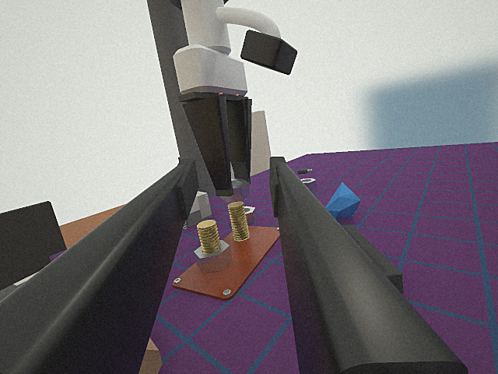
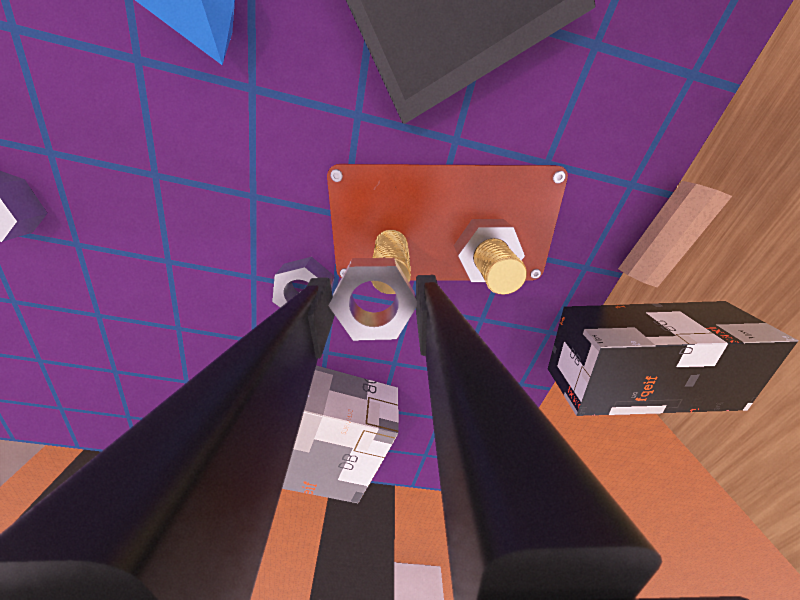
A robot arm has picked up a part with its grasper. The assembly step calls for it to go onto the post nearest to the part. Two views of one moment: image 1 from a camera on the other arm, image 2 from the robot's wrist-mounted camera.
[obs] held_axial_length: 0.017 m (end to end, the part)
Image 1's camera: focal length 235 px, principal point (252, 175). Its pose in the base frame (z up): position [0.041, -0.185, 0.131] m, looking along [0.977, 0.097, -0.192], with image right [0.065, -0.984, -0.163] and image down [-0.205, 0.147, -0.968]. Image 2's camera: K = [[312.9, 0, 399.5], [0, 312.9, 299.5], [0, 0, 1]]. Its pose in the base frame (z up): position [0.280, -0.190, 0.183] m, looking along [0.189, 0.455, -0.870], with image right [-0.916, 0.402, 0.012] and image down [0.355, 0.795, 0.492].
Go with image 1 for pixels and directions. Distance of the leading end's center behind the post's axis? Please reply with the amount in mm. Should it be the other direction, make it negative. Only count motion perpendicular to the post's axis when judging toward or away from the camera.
8

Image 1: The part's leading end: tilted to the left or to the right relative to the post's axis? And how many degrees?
6 degrees left

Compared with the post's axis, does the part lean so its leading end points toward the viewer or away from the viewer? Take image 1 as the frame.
away
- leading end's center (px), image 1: (234, 196)
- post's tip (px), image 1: (235, 203)
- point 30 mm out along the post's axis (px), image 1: (230, 179)
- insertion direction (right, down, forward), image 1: [0.16, 0.97, 0.19]
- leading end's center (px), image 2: (374, 291)
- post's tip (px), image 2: (390, 277)
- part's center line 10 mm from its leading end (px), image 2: (374, 299)
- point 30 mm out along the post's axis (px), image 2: (389, 309)
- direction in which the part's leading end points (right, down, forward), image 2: [-0.07, -0.33, 0.94]
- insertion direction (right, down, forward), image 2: [-0.01, -0.49, 0.87]
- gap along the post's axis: 7 mm
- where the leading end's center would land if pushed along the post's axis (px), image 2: (375, 284)
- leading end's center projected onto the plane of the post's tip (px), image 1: (235, 201)
